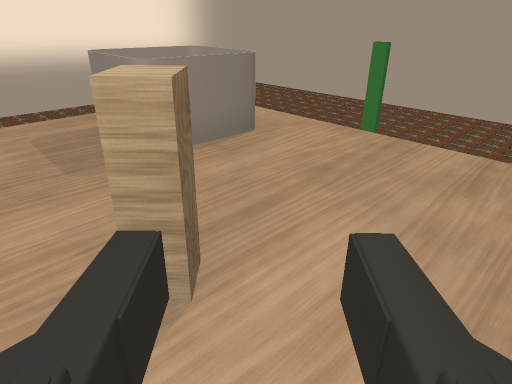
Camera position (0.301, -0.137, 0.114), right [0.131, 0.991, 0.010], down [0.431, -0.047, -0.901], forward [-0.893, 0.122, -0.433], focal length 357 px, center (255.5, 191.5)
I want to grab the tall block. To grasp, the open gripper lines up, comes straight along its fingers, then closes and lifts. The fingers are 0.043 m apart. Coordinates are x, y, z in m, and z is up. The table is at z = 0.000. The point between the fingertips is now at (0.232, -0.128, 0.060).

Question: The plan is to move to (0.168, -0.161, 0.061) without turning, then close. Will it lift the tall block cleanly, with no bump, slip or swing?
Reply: Yes

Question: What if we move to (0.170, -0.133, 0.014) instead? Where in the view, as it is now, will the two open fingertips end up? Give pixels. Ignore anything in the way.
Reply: (178, 264) and (273, 265)

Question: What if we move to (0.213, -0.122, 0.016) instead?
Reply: (201, 334) and (325, 335)
